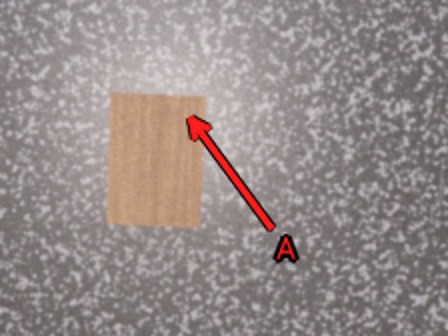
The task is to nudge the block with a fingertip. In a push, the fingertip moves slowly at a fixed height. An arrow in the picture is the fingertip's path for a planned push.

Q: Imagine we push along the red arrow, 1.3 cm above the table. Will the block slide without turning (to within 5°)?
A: No
